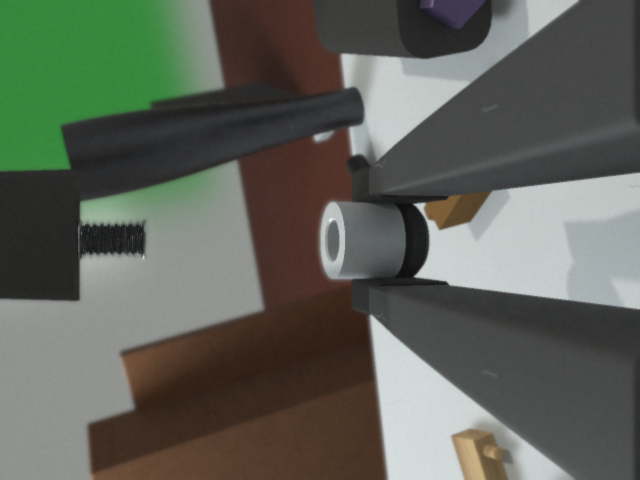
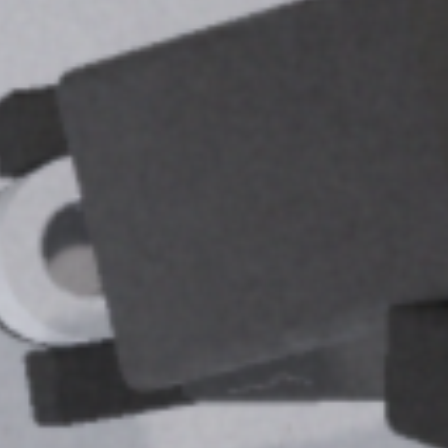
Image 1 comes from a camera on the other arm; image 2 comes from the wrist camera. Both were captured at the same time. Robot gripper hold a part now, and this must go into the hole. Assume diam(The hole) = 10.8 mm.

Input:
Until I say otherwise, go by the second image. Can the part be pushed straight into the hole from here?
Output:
Yes. It's lined up and straight, so push it straight in.
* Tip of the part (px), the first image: x=146, y=239
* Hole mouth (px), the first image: x=332, y=240
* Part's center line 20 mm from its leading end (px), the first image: x=55, y=239
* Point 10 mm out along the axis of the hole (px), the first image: x=294, y=240
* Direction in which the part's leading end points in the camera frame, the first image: [0.95, 0.00, 0.31]
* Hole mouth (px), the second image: x=91, y=246
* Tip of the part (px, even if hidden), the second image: x=200, y=210
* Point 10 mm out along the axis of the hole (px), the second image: x=111, y=240
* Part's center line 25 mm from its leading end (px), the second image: x=275, y=187
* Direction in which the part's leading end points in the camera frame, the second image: [-0.27, 0.12, 0.95]
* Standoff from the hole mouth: 47 mm
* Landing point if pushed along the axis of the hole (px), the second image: x=92, y=245
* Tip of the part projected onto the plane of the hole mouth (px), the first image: x=332, y=239
